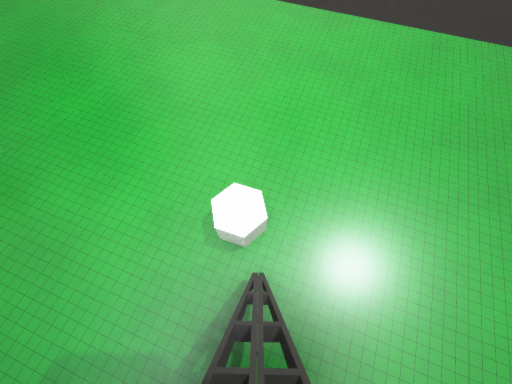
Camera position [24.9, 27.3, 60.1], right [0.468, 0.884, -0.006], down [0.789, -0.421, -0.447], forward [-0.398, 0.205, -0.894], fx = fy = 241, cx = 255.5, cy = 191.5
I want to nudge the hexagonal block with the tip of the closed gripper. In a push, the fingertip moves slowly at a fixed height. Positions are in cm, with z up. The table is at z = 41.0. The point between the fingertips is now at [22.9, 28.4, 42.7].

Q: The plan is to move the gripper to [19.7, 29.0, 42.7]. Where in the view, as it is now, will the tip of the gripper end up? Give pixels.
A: [245, 232]

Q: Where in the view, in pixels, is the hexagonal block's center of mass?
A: [240, 215]

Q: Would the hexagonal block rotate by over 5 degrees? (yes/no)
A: no

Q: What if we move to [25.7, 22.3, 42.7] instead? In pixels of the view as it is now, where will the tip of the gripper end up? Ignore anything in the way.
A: [190, 370]

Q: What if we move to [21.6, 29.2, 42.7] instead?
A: [260, 253]

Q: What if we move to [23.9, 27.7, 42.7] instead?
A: [256, 294]

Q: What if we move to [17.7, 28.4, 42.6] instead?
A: [226, 213]

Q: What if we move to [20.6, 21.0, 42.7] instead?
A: [144, 298]

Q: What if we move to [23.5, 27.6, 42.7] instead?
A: [252, 290]
